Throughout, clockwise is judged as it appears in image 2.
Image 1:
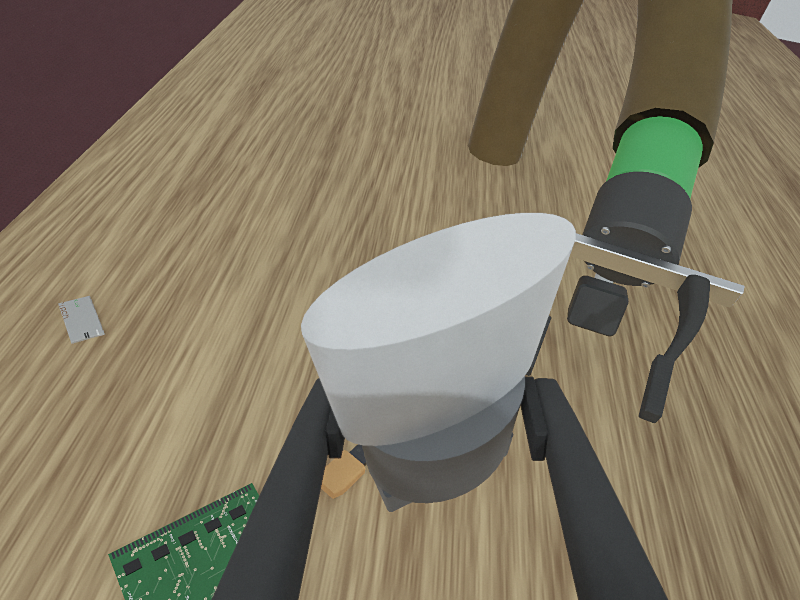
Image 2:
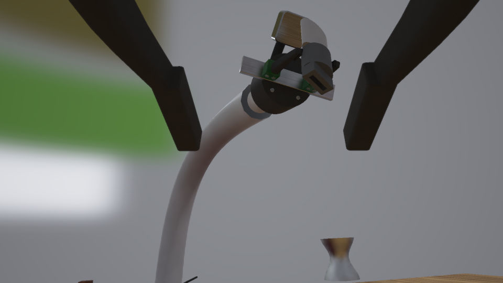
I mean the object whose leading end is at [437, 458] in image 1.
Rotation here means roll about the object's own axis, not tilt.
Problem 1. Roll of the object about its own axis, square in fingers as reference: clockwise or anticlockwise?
Clockwise

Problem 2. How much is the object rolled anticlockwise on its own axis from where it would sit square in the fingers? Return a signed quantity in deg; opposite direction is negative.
-27
